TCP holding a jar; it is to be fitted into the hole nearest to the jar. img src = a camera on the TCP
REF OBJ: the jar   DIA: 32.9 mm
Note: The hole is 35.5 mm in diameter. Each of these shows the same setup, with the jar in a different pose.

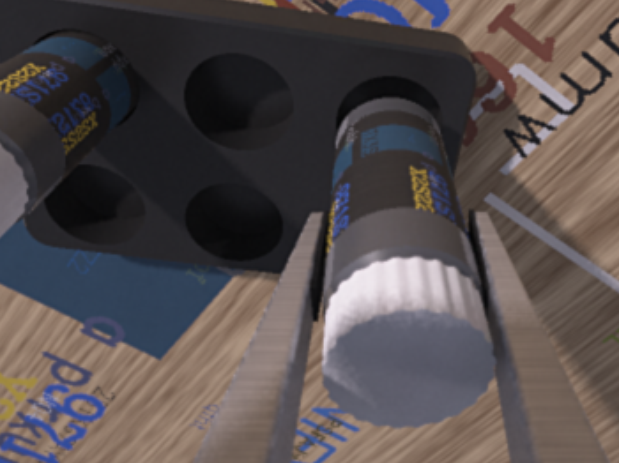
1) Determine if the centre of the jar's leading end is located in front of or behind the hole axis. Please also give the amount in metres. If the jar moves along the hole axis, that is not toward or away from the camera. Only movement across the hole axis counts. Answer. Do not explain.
0.0010 m behind
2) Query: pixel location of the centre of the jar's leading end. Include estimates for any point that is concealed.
(388, 141)
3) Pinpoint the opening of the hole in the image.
(389, 124)

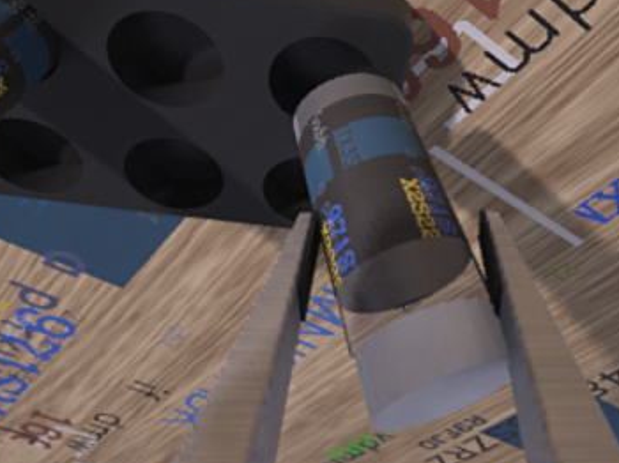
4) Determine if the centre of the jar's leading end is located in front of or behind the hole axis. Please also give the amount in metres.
0.0022 m in front
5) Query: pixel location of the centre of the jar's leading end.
(347, 110)
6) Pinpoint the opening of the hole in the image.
(323, 84)

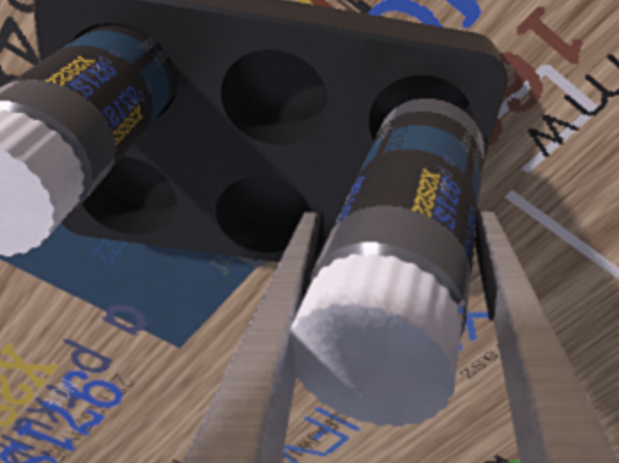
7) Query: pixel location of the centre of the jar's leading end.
(431, 143)
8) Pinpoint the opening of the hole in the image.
(420, 122)

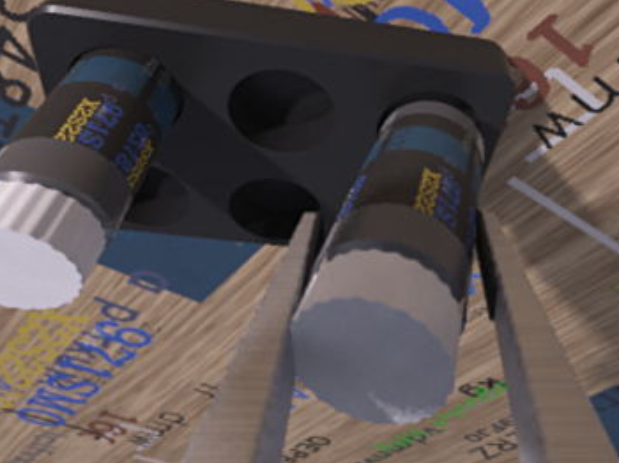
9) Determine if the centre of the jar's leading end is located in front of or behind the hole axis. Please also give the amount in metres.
0.0055 m in front
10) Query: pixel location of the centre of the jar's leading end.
(431, 145)
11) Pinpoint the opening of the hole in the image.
(428, 132)

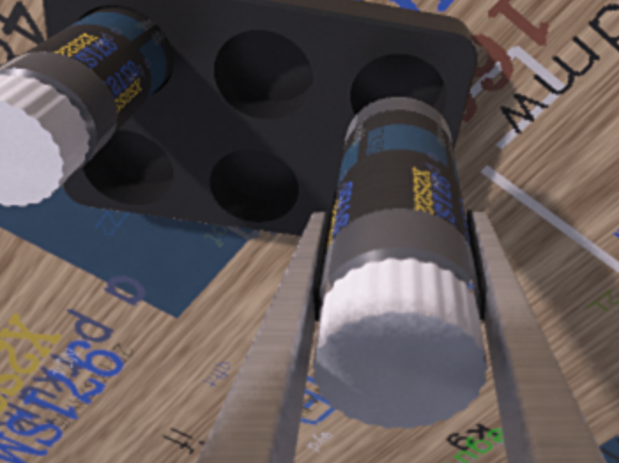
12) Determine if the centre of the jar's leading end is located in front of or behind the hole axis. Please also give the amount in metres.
0.0000 m
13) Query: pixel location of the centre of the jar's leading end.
(398, 140)
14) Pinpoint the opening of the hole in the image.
(398, 98)

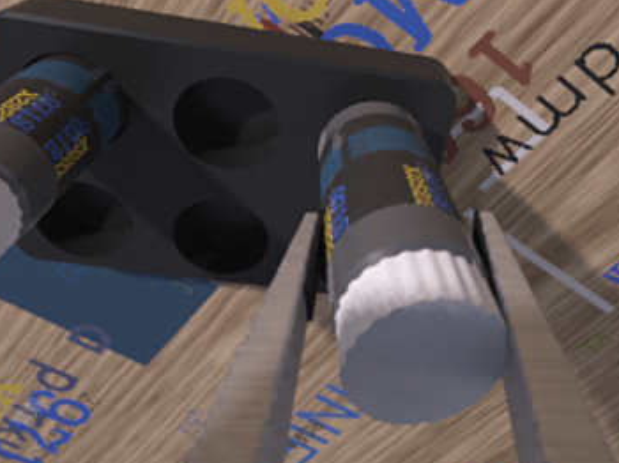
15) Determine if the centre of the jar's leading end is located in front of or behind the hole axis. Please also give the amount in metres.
0.0078 m in front
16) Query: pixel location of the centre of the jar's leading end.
(370, 145)
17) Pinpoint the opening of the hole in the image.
(372, 146)

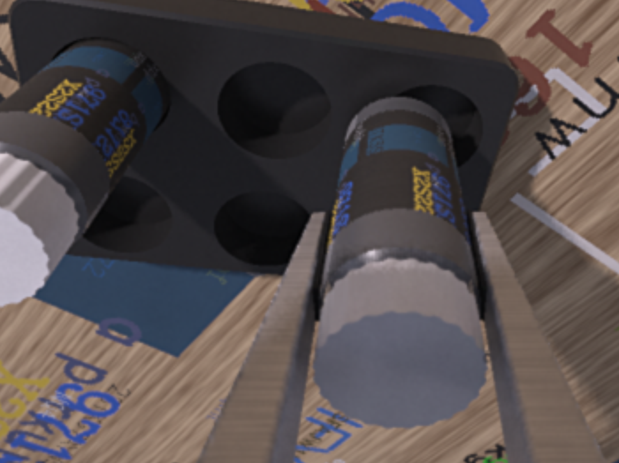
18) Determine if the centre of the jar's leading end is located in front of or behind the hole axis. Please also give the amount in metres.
0.0017 m in front
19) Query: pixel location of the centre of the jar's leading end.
(398, 140)
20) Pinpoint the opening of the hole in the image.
(428, 133)

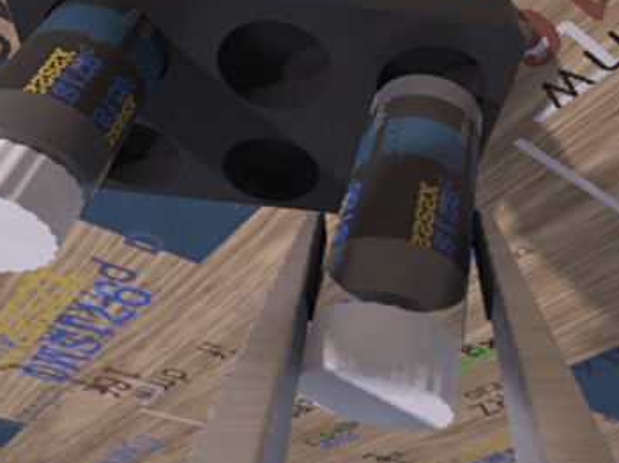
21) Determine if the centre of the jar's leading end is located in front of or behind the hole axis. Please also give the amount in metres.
0.0011 m in front
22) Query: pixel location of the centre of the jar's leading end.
(427, 111)
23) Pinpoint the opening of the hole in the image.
(431, 89)
